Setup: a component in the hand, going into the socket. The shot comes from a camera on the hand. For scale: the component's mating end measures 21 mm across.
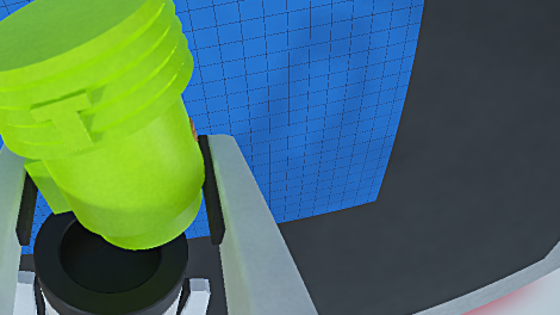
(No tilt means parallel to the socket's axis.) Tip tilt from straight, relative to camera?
7° toward the camera.

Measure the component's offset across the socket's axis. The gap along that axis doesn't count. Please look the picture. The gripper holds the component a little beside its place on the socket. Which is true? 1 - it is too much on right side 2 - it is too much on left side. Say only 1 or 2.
1

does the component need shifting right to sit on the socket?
no

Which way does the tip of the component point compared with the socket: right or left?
Right
